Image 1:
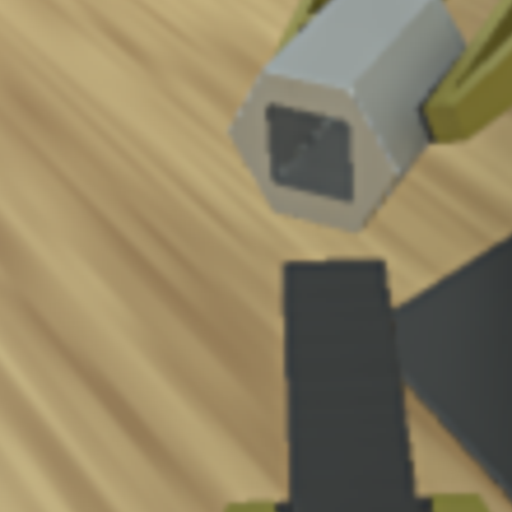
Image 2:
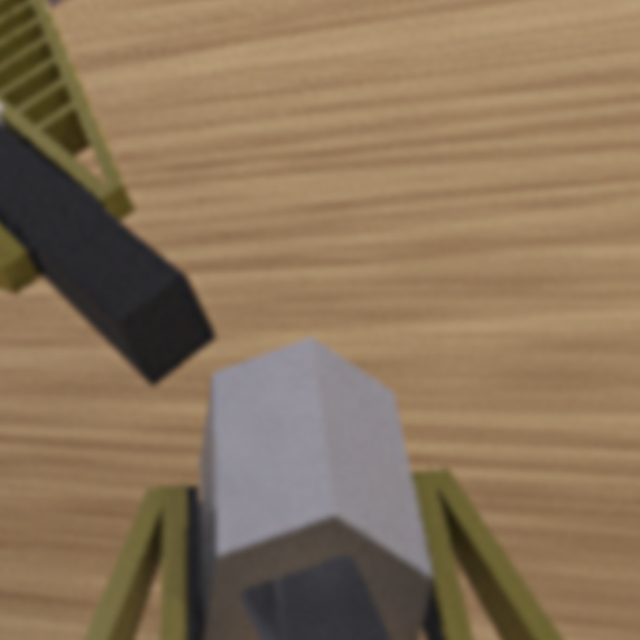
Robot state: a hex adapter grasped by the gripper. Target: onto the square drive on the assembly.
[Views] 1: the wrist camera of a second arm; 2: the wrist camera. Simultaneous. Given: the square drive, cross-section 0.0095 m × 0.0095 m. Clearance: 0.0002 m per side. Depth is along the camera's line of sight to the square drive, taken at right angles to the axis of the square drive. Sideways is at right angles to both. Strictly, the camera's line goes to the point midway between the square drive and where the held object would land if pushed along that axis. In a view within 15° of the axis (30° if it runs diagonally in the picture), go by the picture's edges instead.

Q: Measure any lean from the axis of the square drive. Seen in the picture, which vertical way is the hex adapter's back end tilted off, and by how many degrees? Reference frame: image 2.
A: Down, 26.8°
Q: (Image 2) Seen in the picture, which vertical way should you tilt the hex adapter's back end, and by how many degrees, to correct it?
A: Up, 26.8°
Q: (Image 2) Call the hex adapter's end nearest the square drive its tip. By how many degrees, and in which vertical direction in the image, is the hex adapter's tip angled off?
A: 26.8° up
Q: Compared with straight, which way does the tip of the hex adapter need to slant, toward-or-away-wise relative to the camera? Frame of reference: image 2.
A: Toward the camera
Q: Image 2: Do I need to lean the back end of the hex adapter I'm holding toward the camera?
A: No.
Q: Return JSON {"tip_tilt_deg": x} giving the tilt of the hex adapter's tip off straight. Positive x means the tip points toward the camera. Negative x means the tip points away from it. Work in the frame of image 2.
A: {"tip_tilt_deg": -11.3}
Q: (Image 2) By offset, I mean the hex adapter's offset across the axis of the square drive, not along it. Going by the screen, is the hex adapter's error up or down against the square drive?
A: The error is up on the screen.
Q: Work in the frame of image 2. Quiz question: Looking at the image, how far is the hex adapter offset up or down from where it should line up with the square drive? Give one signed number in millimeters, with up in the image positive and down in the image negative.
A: +1 mm
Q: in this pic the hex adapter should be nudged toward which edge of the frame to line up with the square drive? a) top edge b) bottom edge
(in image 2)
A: b
